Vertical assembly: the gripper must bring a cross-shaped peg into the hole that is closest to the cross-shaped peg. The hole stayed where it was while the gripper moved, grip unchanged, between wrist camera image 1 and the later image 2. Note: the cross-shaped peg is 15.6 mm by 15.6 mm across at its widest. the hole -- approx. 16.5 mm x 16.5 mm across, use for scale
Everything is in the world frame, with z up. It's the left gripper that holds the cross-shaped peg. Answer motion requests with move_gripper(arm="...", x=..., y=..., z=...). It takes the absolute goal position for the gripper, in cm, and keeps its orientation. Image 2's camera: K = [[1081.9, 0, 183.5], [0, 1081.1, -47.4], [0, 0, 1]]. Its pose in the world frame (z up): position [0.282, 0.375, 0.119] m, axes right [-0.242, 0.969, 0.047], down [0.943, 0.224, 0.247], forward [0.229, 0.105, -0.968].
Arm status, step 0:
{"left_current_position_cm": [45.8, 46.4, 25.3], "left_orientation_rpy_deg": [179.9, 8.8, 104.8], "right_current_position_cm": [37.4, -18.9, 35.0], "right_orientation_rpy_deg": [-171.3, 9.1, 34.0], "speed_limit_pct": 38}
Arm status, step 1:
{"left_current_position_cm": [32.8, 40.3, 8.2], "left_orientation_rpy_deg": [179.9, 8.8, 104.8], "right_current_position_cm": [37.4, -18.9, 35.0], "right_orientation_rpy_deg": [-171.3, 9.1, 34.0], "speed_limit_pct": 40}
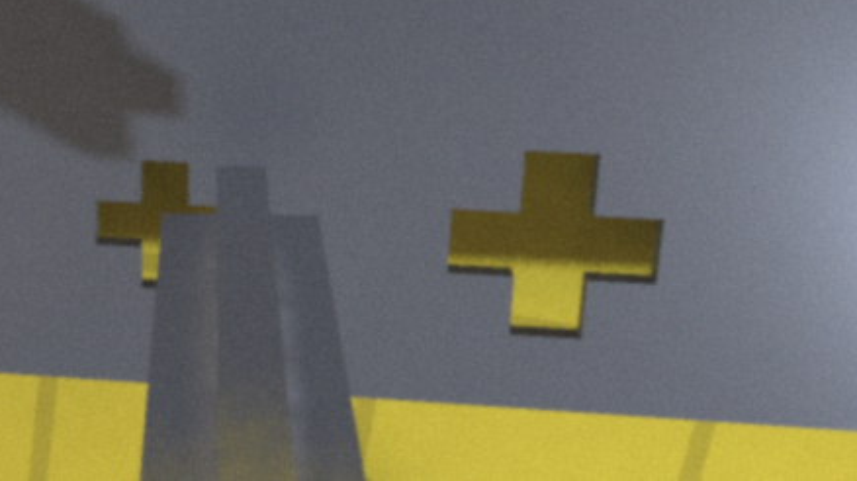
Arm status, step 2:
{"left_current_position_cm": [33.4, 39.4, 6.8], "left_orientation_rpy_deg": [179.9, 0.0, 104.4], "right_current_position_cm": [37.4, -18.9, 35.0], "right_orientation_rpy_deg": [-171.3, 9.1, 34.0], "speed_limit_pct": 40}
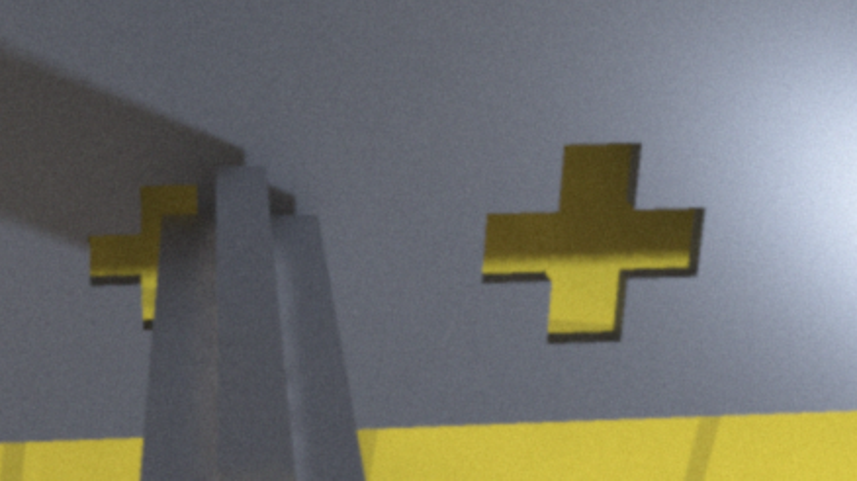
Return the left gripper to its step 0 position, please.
move_gripper(arm="left", x=45.8, y=46.4, z=25.3)
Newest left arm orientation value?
[179.9, 0.0, 104.4]
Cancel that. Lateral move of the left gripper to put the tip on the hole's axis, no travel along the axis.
move_gripper(arm="left", x=33.9, y=38.8, z=6.8)
